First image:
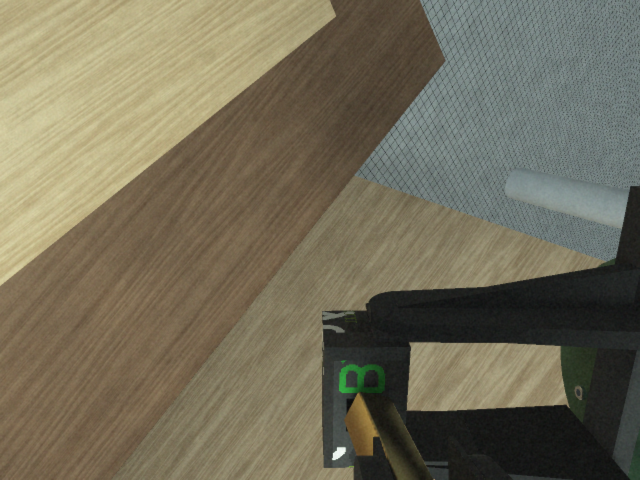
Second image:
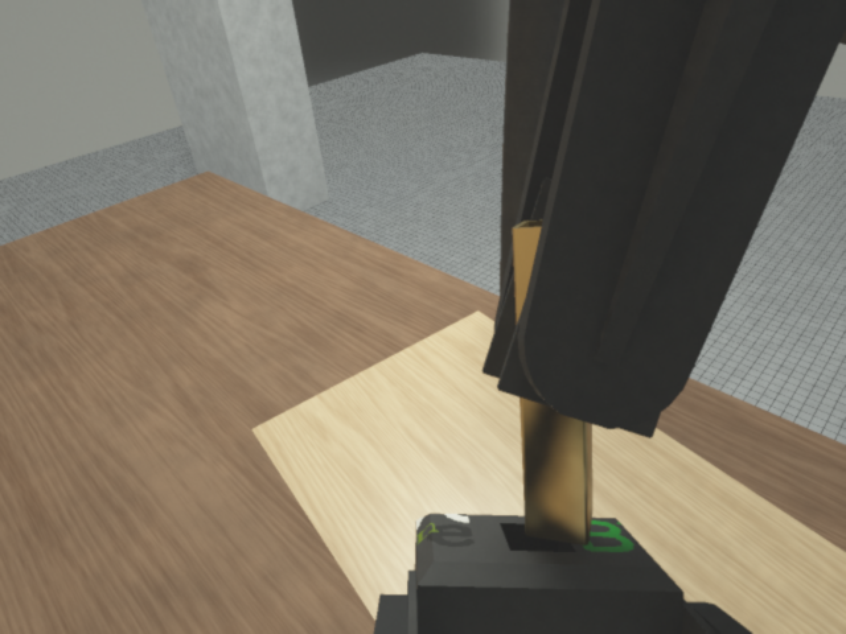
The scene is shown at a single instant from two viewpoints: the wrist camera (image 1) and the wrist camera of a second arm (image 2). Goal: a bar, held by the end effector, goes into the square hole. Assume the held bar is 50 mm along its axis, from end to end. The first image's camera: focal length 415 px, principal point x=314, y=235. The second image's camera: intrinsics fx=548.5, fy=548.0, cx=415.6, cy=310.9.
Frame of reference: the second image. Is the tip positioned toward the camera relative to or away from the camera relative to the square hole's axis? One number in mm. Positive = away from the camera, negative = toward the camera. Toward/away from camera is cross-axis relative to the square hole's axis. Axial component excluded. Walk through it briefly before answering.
The second image: tip at x=559, y=521, square hole at x=535, y=536
The first image: tip at x=367, y=409, square hole at x=365, y=415
Let g be the gap along the axis, d the offset away from the second image's camera, and s the offset to the right in the second image
s ≈ 3.8 mm
In the second image it looks 2.8 mm out along the axis: 0.92 g + 0.39 d - 0.01 s = 2.8
In the first image it looks 0.7 mm across the axis (right is positive): -0.9 d + 0.43 s = 0.7
Solving: g = 2.6 mm, d = 1.0 mm
=> 1.0

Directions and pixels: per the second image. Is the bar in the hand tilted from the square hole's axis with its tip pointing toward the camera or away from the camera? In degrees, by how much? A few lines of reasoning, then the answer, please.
If it were straight, the bar would be seen about 68° from end-on
It's seen about 55° from end-on
Its back end leans 68 - 55 = 13° toward the camera, so its tip points away from the camera
=> 13° away

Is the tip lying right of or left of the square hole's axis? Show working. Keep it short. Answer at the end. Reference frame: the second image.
Tip at x=559, y=521, square hole at x=535, y=536
Gap along the axis ≈ 2.6 mm
Pushed straight in, it lands at x=559, y=537
Its miss has a component of 23.5 px right
Scale that way ≈ 6.19 px/mm
Offset = 23.5 / 6.19 = 3.8 mm
=> Right

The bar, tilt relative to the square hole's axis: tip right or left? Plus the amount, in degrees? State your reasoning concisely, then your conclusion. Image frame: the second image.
Tip at x=559, y=521
10 mm back along its center line: x=558, y=468
If it were straight, that would be at x=562, y=462
The difference has a component of 3.6 px left
At about 6.29 px/mm, that's 3.6 / 6.29 = 0.6 mm
Its back end leans asin(0.6 / 10) = 3° that way, so its tip points right
=> 3° right

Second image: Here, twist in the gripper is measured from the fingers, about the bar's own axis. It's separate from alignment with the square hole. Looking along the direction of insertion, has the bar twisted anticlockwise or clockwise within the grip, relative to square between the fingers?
clockwise

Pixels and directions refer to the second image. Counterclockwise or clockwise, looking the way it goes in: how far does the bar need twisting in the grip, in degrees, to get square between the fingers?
counterclockwise, 23 degrees

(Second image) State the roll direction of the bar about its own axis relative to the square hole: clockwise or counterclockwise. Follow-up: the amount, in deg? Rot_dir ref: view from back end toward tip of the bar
22° clockwise

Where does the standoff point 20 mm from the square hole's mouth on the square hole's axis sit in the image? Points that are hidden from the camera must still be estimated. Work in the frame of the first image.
x=376, y=475

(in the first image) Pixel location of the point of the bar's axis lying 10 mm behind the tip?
x=381, y=440

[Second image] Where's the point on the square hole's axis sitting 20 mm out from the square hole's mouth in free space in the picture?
x=540, y=418

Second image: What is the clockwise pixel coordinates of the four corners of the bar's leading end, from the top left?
x=534, y=500, x=593, y=509, x=588, y=545, x=524, y=535

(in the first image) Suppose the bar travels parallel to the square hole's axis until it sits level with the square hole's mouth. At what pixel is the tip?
x=366, y=402

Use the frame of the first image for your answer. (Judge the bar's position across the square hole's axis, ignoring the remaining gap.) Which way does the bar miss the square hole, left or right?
right

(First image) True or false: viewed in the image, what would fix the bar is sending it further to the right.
False
